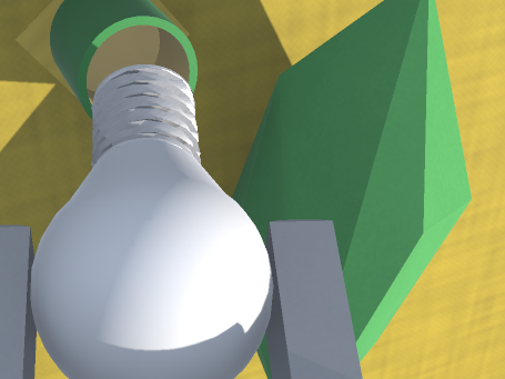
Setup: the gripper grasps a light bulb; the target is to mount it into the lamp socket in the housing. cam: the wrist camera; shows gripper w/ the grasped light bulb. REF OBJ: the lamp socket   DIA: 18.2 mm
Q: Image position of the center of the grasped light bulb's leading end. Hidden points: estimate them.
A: [143, 101]
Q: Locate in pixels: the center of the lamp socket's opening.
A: [138, 78]
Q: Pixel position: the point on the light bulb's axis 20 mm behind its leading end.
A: [147, 195]
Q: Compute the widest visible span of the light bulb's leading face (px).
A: 95 px
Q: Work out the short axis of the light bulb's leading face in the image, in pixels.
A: 70 px
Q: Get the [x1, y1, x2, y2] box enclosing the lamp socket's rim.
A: [86, 25, 189, 128]
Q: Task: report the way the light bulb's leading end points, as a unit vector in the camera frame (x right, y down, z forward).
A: [-0.04, -0.82, 0.57]
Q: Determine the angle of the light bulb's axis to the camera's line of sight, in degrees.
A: 43.6°
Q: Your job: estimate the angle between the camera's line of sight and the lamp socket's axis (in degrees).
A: 26.1°
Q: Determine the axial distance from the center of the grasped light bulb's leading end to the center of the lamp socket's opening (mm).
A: 8 mm
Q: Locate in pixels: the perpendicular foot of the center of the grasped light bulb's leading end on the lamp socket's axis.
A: [151, 94]
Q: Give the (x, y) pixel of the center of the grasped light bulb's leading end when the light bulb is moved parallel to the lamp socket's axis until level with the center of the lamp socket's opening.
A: [130, 84]
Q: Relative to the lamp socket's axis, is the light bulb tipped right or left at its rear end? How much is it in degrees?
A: Left, 13.8°
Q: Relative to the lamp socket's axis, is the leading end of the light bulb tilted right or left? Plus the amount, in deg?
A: Right, 13.8°
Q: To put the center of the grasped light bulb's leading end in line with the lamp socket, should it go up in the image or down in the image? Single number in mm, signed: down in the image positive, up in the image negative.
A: -1
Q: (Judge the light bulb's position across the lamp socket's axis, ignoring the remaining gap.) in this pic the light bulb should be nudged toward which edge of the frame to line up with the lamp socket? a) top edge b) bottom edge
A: a
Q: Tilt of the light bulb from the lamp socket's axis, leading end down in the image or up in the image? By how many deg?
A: Up, 21.5°
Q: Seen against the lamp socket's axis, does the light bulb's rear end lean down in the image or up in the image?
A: Down
